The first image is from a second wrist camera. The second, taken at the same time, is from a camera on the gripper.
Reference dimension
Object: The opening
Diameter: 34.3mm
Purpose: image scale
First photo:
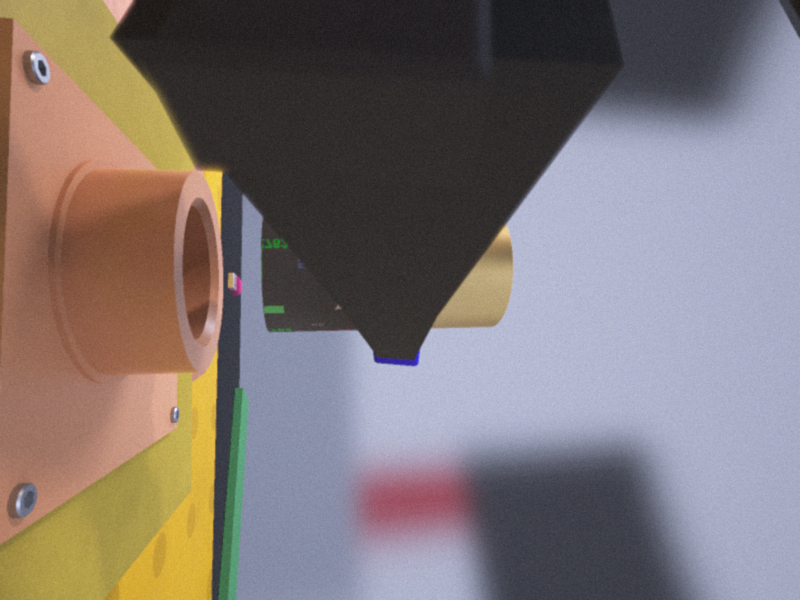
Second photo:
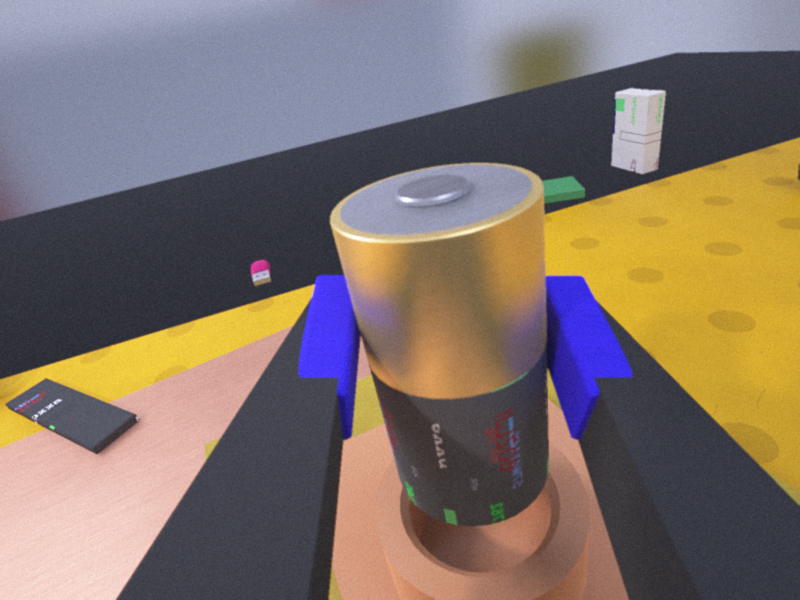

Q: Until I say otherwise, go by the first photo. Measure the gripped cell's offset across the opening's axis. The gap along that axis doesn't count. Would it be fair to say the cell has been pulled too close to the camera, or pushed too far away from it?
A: pulled

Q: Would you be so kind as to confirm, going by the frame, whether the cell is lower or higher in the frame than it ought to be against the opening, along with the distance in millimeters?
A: Higher, 1 mm

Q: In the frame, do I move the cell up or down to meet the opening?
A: down
